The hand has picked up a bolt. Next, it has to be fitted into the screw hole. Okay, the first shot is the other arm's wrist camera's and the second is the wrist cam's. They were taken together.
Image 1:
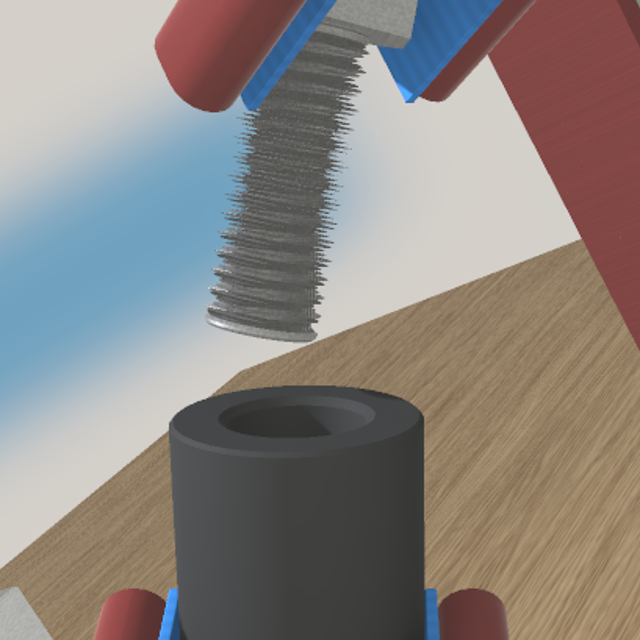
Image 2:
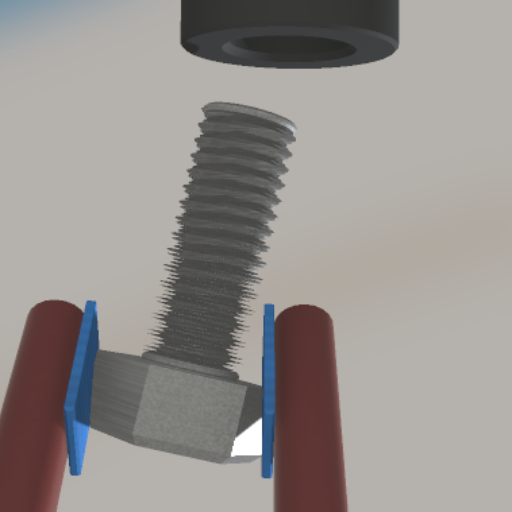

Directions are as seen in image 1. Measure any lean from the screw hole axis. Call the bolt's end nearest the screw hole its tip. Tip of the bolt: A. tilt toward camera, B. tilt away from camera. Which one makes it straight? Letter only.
B
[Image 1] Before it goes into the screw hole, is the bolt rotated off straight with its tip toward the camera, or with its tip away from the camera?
It's rotated with its tip toward the camera.
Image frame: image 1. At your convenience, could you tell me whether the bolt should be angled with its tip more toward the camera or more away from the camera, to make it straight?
Away
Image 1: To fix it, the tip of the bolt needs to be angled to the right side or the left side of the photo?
It needs to be angled to the right side.
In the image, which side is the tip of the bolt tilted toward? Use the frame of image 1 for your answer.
Left
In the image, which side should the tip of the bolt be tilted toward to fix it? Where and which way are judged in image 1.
Right
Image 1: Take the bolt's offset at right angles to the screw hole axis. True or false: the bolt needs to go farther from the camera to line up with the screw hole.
False
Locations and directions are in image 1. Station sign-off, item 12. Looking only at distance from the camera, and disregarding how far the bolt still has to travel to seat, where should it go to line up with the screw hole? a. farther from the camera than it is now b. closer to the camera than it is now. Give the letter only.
b
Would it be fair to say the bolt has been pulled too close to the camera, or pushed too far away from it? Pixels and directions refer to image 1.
pushed
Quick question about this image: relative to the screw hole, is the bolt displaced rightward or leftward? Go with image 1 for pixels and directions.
It's displaced leftward.
